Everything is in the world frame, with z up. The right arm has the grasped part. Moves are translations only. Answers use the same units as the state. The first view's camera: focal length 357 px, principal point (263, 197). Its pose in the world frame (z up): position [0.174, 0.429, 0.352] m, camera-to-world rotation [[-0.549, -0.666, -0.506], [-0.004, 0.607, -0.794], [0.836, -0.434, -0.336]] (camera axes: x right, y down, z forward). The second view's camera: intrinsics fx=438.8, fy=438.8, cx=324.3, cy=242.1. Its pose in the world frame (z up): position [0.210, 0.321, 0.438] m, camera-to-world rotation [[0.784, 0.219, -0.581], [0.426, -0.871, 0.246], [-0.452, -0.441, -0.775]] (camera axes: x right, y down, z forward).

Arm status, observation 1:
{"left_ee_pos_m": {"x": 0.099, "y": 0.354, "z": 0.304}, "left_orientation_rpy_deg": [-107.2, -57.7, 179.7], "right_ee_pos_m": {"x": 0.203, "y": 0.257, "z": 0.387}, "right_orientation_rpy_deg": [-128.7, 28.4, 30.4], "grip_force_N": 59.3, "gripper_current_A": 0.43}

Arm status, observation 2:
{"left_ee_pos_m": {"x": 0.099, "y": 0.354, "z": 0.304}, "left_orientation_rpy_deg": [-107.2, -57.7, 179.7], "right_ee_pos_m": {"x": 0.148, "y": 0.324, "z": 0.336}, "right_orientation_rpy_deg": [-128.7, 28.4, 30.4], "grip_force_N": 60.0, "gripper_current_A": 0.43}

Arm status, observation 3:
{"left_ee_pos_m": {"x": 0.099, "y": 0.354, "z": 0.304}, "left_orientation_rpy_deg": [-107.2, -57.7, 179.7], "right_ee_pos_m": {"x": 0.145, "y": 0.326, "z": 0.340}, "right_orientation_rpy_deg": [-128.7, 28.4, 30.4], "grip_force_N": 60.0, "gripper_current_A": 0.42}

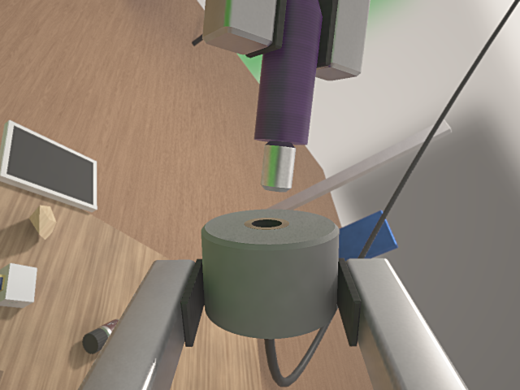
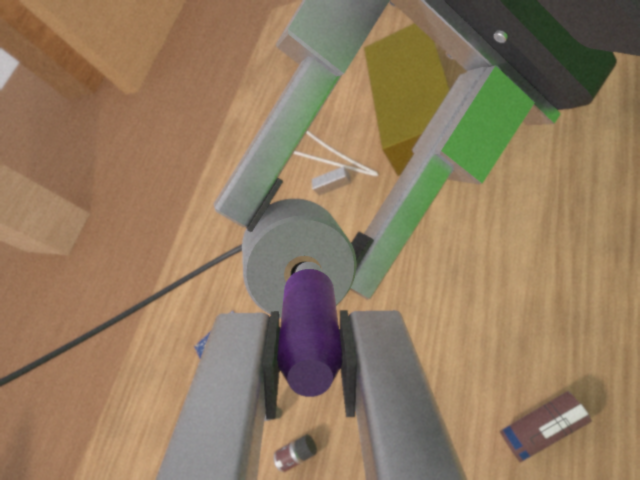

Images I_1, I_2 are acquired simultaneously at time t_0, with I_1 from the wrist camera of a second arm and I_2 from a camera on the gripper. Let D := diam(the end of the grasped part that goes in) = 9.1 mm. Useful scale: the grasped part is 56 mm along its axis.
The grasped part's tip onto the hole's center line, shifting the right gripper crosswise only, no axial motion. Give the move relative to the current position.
{"x": 0.000, "y": -0.004, "z": -0.003}
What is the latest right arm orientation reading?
[-128.7, 28.4, 30.4]
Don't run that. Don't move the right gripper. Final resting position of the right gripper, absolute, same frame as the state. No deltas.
{"x": 0.145, "y": 0.326, "z": 0.340}
